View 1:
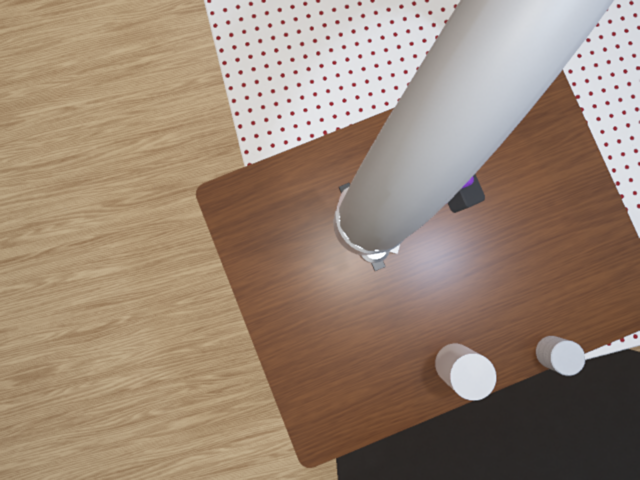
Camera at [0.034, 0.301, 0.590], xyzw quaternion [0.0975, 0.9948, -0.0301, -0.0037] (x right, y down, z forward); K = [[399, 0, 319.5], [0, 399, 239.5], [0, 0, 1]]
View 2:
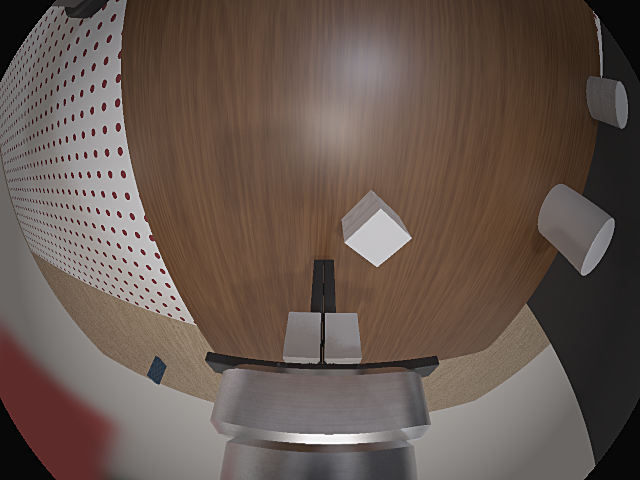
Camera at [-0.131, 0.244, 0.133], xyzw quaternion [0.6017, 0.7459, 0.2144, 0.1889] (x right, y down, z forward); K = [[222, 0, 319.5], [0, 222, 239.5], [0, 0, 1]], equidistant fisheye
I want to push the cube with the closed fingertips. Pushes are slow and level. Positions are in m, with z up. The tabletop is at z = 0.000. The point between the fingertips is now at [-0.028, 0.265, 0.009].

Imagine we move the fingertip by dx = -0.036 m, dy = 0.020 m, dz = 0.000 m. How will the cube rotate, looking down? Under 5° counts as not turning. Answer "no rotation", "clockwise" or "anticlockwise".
no rotation
